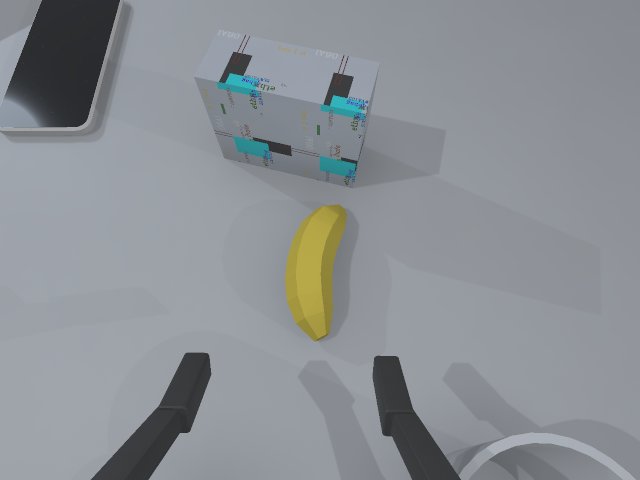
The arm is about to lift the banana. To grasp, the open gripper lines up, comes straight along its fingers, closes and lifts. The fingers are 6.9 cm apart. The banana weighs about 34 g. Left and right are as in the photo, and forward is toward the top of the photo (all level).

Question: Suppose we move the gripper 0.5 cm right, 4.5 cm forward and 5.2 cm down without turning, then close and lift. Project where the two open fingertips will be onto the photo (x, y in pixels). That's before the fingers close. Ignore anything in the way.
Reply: [250, 292] and [365, 294]

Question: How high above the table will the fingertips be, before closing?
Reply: 1.2 cm

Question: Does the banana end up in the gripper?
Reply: Yes
